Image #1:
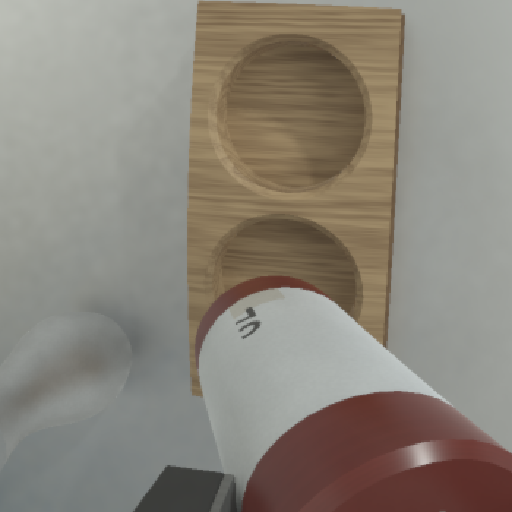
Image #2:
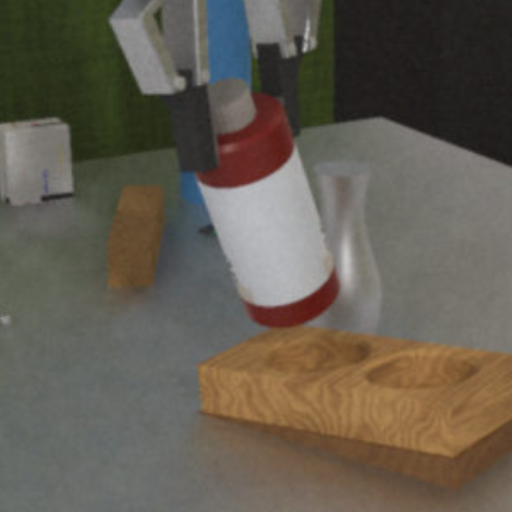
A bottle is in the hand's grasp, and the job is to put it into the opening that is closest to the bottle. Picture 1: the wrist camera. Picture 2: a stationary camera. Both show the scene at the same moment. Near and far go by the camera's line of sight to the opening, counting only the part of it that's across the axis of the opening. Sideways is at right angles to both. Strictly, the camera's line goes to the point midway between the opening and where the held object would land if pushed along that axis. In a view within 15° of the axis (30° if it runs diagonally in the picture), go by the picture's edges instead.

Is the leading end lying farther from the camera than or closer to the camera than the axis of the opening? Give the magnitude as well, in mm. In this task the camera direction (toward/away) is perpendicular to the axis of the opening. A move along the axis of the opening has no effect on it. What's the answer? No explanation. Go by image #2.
Farther, 4.0 mm
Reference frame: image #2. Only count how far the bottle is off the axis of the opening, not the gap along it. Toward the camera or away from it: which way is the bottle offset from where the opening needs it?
Away
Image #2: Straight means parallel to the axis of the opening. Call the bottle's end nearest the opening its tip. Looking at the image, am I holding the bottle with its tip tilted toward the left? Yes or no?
No
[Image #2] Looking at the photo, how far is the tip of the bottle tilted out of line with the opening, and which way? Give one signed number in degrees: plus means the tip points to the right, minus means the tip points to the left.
11°
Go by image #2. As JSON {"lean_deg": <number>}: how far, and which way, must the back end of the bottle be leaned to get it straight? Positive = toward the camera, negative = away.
{"lean_deg": -20}
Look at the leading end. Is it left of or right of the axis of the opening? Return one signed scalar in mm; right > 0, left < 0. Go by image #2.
-6.9
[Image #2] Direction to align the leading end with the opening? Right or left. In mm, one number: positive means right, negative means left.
6.9
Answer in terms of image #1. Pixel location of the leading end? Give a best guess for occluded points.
[271, 347]
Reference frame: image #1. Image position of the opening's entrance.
[281, 292]
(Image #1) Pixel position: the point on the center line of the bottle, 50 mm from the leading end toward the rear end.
[328, 438]
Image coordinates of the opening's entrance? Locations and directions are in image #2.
[315, 353]
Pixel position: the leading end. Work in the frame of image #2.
[294, 299]
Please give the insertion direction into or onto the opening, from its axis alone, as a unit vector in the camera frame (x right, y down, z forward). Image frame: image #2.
[0.09, 0.94, 0.34]
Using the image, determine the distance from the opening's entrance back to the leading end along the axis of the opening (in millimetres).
23.1 mm
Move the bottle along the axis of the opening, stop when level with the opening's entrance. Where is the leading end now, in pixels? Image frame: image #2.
[298, 351]
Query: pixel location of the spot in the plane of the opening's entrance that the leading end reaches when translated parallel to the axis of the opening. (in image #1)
[285, 317]
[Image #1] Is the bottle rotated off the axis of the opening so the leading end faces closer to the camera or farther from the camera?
Farther
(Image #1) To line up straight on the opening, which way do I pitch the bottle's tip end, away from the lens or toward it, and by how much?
Toward the lens, 12°
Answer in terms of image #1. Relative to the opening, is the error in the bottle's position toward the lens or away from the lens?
Away from the lens
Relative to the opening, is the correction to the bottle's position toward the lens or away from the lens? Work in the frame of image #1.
Toward the lens
